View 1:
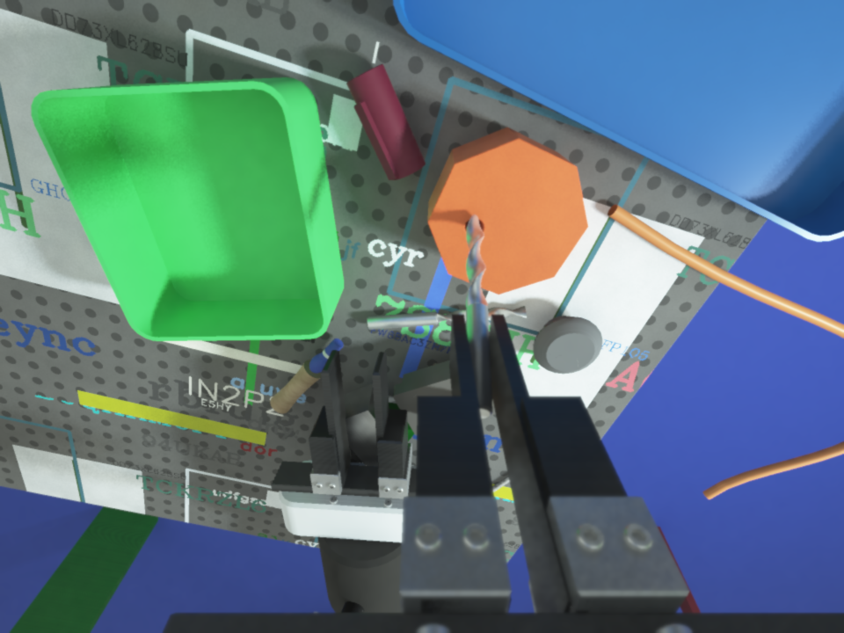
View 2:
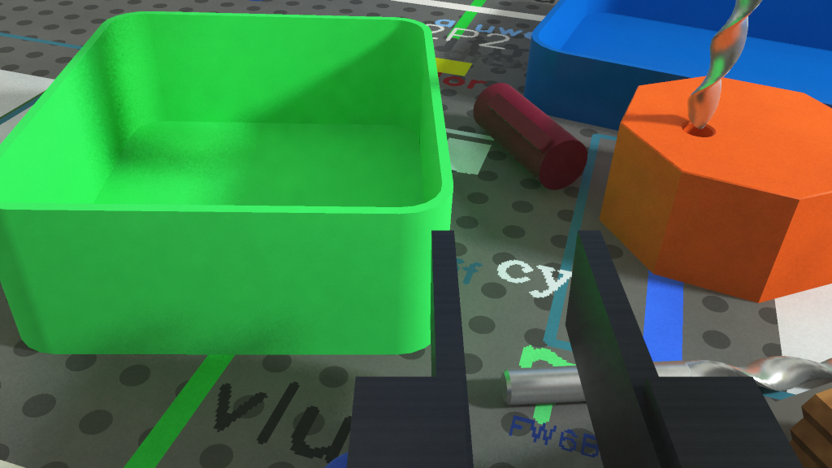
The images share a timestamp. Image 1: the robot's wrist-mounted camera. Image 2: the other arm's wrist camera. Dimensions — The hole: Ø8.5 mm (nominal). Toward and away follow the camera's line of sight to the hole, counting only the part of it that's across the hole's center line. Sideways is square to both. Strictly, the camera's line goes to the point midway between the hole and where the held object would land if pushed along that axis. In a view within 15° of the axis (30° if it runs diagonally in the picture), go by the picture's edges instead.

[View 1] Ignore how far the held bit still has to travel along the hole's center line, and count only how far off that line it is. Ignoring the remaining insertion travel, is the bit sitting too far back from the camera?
No.

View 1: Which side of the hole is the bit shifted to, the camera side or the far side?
The camera side, 3.4 mm.

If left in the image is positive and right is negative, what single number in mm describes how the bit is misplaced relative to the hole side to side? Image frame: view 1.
-0.9 mm

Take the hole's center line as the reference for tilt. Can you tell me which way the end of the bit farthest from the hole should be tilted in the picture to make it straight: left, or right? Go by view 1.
Right

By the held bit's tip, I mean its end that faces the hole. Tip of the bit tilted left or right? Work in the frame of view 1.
Right

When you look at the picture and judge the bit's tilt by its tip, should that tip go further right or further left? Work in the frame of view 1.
The tip should go further left.

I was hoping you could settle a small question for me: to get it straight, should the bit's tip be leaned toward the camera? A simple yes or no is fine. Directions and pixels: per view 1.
No

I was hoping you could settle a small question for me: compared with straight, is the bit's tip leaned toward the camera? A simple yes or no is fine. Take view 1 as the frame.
Yes

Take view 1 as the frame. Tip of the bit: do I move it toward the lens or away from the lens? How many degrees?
Away from the lens, 17°
